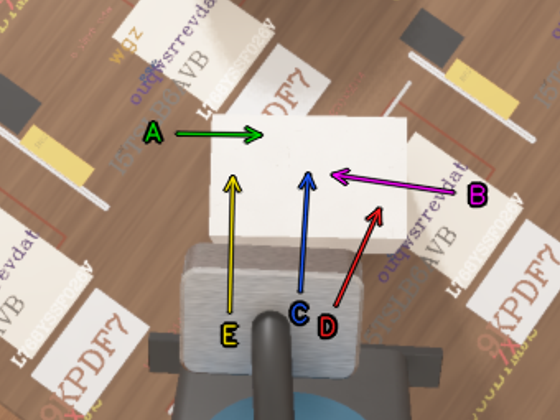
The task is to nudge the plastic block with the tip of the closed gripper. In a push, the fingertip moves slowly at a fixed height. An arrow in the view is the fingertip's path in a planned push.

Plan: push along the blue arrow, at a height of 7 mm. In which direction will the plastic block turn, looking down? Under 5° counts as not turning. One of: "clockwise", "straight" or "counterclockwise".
straight

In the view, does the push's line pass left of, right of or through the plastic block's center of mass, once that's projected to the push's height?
Through it

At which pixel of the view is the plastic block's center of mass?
(307, 187)

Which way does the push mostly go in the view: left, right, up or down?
up

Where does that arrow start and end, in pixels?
From (300, 291) to (308, 174)
